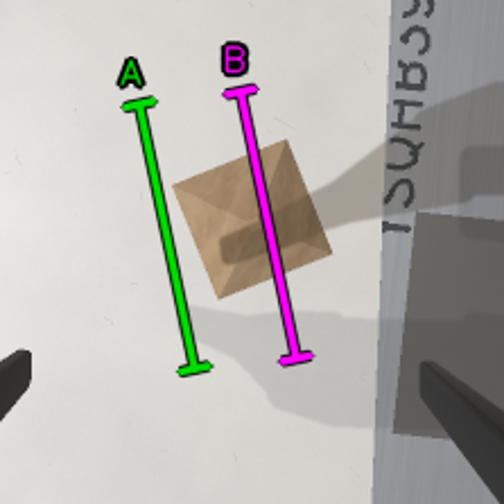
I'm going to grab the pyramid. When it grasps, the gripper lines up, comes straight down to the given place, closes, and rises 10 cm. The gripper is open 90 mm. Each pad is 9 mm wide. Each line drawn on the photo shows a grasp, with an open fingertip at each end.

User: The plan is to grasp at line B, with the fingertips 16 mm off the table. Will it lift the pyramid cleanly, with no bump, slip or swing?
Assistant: No
